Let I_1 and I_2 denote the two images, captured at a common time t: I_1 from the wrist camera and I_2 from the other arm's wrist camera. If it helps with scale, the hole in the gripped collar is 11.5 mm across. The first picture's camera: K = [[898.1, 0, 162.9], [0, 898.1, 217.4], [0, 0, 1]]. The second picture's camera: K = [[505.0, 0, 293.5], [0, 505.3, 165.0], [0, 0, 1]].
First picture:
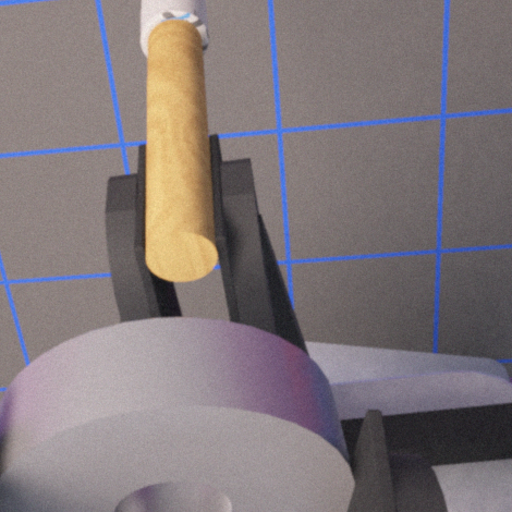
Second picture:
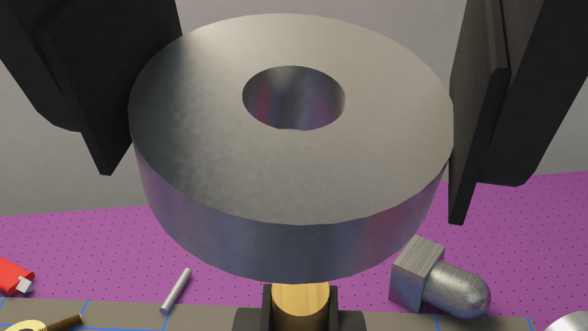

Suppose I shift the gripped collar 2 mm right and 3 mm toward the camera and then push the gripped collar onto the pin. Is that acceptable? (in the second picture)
Not yet. Swing the gripped collar's rear end 3.0 degrees left, pivoting on its leading end. Then make that move, and guide it straight on.
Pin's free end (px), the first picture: (181, 257)
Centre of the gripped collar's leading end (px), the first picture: (166, 424)
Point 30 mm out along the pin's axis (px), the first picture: (188, 465)
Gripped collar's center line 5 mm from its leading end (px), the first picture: (169, 466)
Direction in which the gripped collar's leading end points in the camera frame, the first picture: [-0.06, -0.68, 0.73]
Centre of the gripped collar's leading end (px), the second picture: (289, 159)
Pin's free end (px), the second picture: (300, 289)
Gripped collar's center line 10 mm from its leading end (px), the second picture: (294, 96)
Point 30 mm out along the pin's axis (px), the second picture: (304, 154)
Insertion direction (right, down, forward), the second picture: [-0.01, 0.70, 0.72]
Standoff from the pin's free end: 27 mm
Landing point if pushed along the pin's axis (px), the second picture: (289, 274)
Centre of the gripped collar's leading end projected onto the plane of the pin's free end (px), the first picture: (164, 245)
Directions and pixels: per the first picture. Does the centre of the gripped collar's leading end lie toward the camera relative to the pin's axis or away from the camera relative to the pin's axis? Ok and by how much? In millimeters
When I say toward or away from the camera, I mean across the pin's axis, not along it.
Toward, 2 mm
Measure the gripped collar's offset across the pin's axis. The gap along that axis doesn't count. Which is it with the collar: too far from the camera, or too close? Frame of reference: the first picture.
Too close to the camera, 2 mm.
